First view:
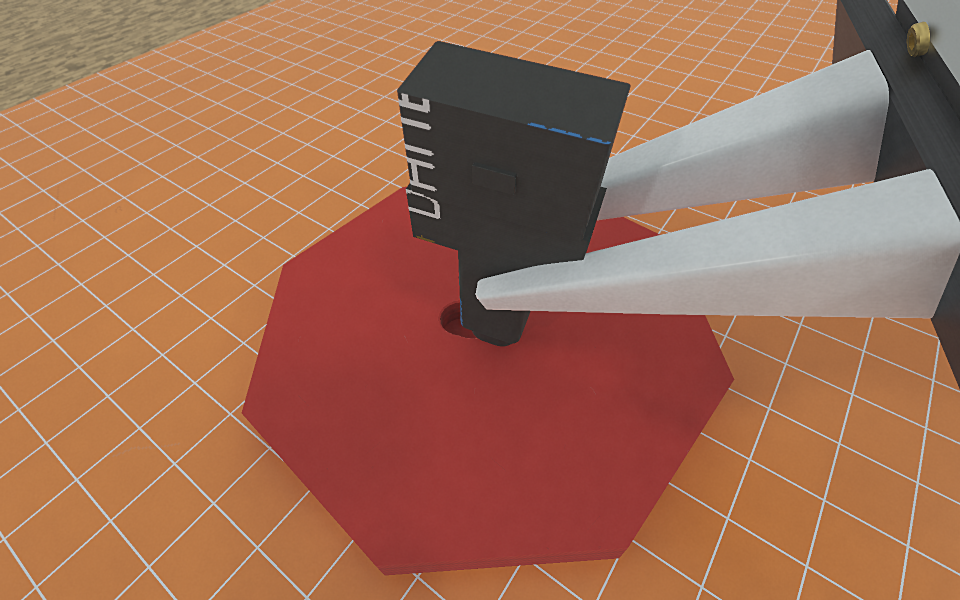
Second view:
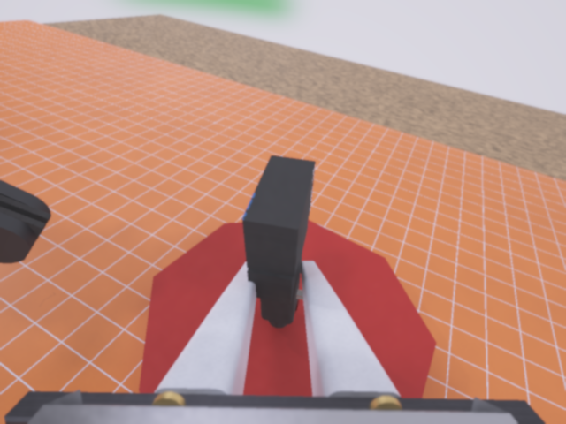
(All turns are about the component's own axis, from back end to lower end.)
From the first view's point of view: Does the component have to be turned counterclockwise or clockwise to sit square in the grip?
counterclockwise
